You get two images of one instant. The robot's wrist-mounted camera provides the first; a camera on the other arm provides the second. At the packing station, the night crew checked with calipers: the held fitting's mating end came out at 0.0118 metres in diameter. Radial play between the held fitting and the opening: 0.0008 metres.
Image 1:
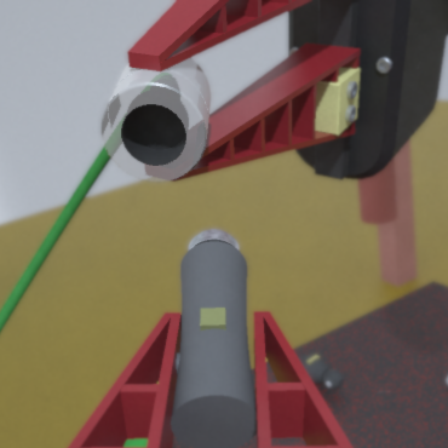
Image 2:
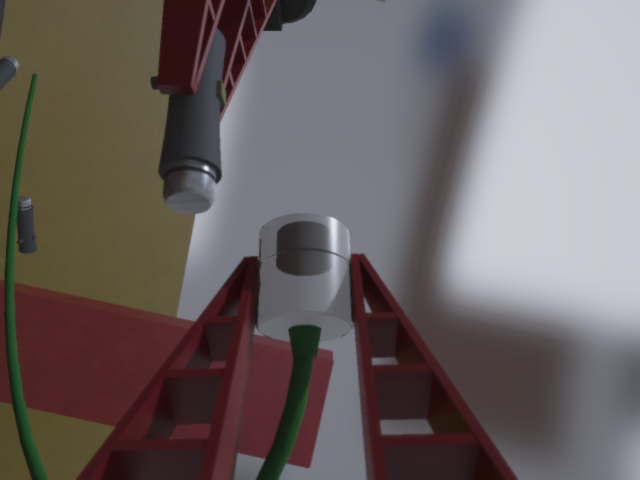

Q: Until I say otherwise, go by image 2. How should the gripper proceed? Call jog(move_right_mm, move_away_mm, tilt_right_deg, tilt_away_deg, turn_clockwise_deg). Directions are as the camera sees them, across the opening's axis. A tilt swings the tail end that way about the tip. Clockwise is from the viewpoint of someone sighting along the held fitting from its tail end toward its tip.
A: jog(27.5, 6.0, 3, 2, 0)
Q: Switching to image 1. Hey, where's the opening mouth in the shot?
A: [153, 135]
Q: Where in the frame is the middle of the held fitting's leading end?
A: [213, 247]
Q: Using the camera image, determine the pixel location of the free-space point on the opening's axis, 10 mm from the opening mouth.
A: [147, 156]
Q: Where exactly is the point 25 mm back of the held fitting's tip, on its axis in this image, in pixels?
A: [214, 321]
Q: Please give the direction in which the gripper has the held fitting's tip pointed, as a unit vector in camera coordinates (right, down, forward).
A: [-0.03, -0.63, 0.77]
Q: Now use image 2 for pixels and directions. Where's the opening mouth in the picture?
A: [304, 234]
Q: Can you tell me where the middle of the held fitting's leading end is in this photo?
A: [188, 203]
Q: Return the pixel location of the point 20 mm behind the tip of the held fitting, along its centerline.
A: [192, 132]
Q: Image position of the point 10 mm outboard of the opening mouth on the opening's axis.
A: [304, 199]
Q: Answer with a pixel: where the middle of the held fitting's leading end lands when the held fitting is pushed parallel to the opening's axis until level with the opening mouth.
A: [187, 215]
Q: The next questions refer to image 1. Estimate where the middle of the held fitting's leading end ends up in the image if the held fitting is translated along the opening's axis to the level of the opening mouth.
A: [214, 240]
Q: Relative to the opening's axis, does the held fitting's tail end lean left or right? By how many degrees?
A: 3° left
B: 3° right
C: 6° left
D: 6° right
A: B
